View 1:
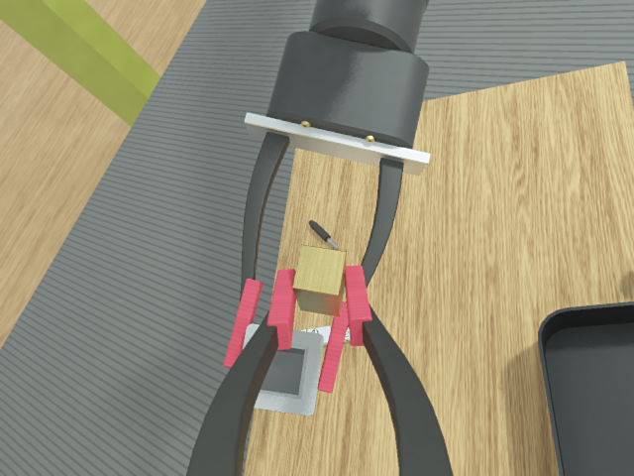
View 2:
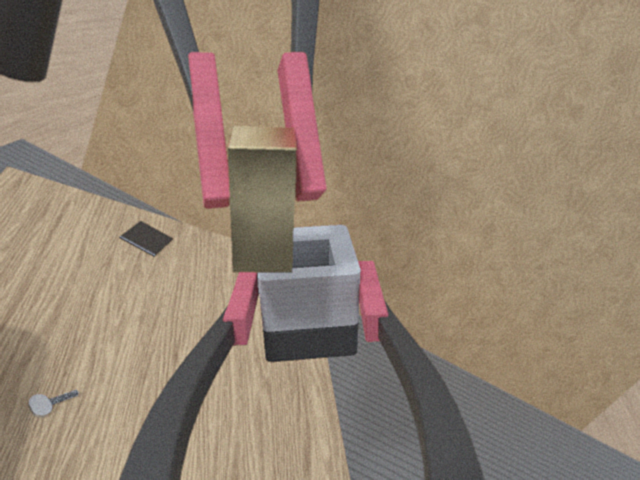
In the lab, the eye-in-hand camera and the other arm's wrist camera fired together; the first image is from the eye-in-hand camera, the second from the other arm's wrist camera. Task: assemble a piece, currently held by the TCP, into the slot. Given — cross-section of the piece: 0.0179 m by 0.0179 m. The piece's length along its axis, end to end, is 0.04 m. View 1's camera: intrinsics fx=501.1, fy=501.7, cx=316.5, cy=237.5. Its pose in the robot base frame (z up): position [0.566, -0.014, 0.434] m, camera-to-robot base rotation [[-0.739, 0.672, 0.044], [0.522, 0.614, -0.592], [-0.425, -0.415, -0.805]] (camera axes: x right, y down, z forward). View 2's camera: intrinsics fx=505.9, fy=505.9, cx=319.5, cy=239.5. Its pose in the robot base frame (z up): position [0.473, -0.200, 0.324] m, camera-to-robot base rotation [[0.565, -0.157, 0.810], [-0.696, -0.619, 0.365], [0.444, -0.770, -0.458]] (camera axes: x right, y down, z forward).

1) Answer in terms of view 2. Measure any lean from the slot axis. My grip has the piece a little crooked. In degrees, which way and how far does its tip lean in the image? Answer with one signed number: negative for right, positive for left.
4°
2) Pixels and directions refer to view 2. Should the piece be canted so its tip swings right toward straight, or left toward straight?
Right
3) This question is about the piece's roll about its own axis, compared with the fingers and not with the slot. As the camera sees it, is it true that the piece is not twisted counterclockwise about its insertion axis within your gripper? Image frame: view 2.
Yes
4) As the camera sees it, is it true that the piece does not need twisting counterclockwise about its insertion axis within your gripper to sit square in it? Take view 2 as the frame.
No
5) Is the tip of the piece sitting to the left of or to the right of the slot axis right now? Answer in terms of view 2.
left
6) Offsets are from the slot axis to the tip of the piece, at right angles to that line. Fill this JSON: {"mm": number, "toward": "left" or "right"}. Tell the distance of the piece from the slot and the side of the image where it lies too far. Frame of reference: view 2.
{"mm": 15, "toward": "left"}
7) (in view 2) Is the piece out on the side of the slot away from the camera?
No
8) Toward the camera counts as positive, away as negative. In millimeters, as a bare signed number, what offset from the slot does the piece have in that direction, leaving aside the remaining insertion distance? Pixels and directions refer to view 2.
34
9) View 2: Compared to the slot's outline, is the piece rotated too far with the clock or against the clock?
with
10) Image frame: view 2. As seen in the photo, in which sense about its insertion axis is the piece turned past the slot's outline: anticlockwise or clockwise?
clockwise
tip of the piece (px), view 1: [323, 294]
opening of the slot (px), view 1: [279, 368]
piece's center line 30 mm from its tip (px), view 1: [320, 276]
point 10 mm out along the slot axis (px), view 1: [278, 366]
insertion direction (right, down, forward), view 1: [-0.02, 0.34, 0.94]
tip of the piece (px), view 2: [263, 257]
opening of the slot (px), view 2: [305, 250]
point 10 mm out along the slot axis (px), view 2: [305, 228]
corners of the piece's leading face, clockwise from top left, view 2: [236, 242], [291, 243], [292, 273], [232, 273]
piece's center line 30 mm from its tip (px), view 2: [263, 168]
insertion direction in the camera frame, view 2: [0.01, 0.86, 0.51]
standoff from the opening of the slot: 1.9 cm
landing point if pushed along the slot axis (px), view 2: [267, 305]
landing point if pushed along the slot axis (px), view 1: [322, 303]
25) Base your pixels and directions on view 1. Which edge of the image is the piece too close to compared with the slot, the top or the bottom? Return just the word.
top
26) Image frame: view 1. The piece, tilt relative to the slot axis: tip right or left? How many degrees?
right, 4 deg
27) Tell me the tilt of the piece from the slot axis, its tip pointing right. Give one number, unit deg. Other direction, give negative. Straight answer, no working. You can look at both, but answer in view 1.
4
